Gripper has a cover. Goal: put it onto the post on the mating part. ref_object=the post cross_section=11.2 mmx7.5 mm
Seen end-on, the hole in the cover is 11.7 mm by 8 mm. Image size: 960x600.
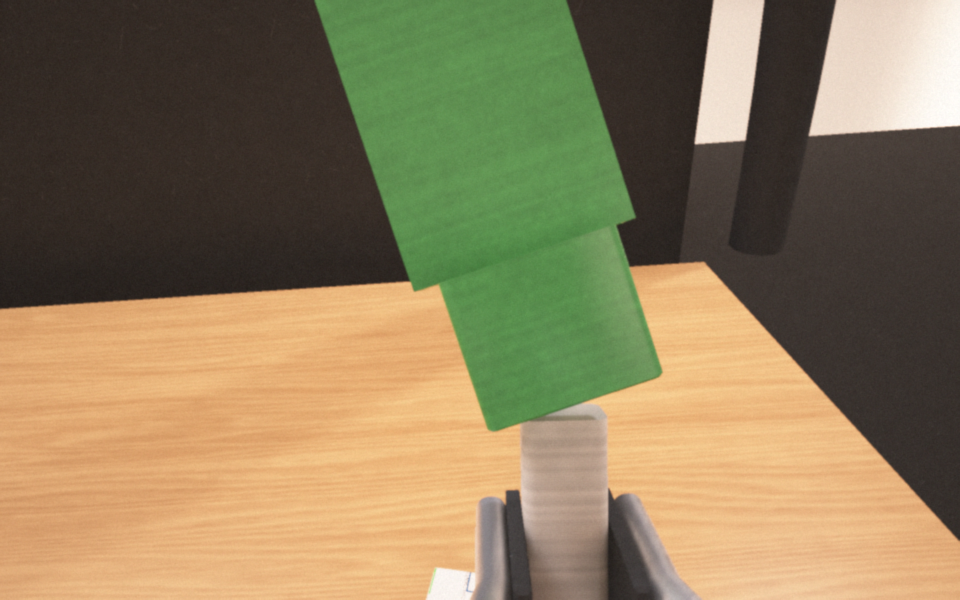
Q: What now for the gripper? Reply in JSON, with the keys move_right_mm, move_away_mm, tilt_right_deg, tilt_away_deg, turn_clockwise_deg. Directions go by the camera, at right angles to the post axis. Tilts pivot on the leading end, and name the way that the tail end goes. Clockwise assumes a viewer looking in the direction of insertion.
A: {"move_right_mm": -0.4, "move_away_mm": 8.8, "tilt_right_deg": 17, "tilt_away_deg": 0, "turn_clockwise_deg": 1}
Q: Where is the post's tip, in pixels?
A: (562, 411)
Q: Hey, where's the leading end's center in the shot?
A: (564, 389)
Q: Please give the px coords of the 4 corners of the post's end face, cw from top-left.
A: (518, 405), (597, 403), (610, 419), (522, 421)
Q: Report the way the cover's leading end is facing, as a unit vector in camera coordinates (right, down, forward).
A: [0.32, 0.95, 0.04]
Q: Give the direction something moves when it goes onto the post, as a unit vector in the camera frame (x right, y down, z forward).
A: [0.03, 1.00, 0.09]
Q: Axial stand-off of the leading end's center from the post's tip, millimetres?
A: 5 mm
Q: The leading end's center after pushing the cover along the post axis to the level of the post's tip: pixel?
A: (565, 434)
